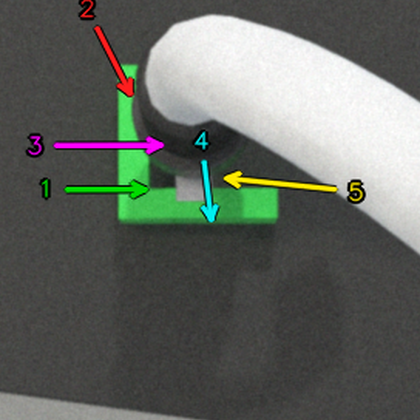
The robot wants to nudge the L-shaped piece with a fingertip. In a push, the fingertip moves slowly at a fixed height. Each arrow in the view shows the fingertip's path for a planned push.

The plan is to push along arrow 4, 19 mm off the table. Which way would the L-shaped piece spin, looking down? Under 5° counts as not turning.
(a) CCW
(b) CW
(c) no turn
b
